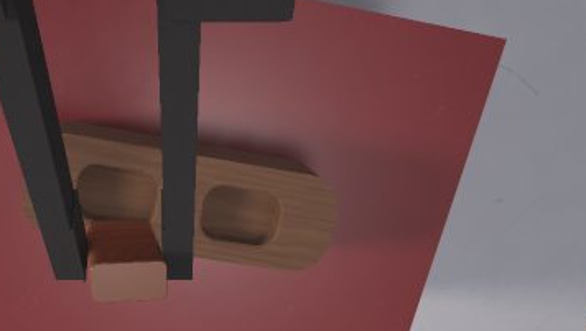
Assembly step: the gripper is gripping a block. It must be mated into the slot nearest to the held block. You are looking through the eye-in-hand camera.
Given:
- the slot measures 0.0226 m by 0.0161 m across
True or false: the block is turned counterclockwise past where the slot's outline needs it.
True
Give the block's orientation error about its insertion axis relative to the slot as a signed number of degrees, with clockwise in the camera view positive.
-10°
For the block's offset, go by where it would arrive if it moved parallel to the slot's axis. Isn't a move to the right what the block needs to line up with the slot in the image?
No
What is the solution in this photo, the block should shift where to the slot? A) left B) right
A
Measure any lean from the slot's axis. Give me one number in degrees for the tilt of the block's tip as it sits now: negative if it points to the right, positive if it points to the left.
+5°
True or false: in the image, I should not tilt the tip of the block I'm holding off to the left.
True
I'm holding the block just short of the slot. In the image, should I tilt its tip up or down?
Down
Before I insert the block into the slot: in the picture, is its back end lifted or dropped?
Dropped
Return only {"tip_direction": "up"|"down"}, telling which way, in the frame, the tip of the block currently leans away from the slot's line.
{"tip_direction": "up"}
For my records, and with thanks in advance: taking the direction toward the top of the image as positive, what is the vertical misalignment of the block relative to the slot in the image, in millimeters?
+0.9 mm
